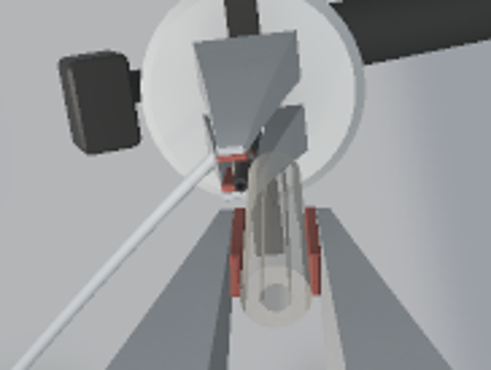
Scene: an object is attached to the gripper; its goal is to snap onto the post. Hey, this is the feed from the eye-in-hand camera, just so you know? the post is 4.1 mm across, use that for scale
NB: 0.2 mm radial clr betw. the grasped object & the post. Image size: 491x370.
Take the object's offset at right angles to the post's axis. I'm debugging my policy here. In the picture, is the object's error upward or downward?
Upward
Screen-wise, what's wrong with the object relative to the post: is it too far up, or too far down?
It's too far up on the screen.
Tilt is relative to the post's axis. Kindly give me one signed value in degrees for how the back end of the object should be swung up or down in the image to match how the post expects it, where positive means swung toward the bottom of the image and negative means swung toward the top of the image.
-5.9°
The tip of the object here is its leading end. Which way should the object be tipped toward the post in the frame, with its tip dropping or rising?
dropping
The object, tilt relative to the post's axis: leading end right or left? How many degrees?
left, 0.9°
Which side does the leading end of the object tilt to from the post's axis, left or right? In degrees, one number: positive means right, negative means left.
-0.9
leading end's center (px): (274, 175)
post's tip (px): (241, 185)
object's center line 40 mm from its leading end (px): (275, 269)
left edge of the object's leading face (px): (248, 175)
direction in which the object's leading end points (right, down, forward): [0.01, -0.43, 0.90]
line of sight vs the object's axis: 20.2°
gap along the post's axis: 21 mm
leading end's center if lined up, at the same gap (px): (235, 214)
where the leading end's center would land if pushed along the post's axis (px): (275, 150)
